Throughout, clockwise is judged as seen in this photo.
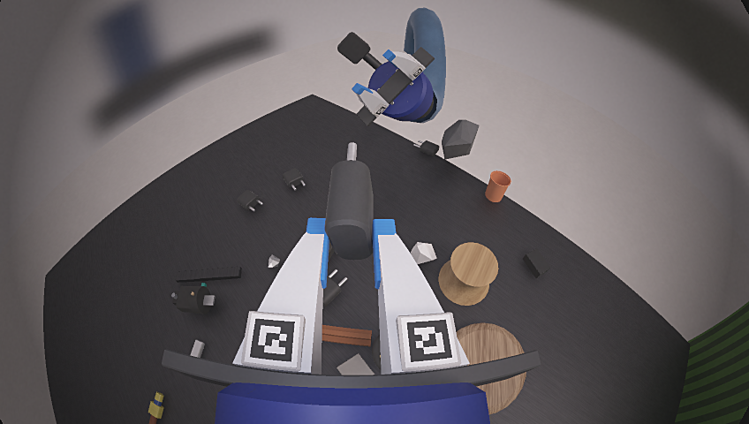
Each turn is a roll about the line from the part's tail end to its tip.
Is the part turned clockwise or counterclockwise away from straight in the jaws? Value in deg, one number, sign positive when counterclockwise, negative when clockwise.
9
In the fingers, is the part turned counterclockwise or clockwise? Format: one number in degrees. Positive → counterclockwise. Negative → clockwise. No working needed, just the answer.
9
